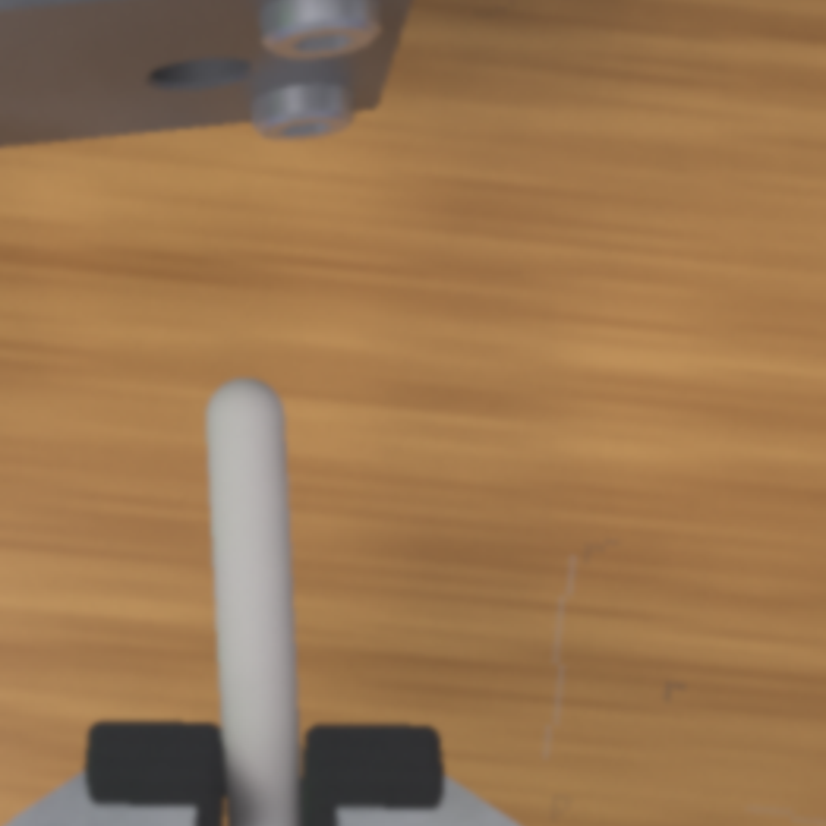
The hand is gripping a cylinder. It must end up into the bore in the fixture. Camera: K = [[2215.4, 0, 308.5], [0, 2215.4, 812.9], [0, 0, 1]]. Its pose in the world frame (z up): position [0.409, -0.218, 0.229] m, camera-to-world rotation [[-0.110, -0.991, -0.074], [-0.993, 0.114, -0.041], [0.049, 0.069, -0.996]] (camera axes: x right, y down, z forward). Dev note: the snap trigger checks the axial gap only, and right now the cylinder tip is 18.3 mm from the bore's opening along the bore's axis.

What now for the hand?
Tilt the cylinder's rear end 3.6° right, pivoting on its tip. Shift the cylinder 1 mm left and 1 mm to the far side. Then push it straight in.
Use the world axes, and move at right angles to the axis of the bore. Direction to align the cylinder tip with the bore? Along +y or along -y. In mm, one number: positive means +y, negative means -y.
0
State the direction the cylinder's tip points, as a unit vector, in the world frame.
[1.00, -0.06, 0.03]
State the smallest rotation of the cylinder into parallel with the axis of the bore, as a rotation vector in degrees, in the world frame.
[0, 2, 4]
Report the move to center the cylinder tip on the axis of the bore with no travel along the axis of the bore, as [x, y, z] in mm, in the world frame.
[0.0, 0.5, -1.4]
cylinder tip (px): (243, 378)
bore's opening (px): (200, 74)
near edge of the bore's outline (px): (199, 60)
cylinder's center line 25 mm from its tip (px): (263, 794)
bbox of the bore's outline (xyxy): [149, 59, 251, 88]
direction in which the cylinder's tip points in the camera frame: [-0.05, -0.99, -0.10]
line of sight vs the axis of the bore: 75.6°
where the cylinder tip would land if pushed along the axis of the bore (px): (208, 67)
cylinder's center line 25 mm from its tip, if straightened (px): (290, 793)
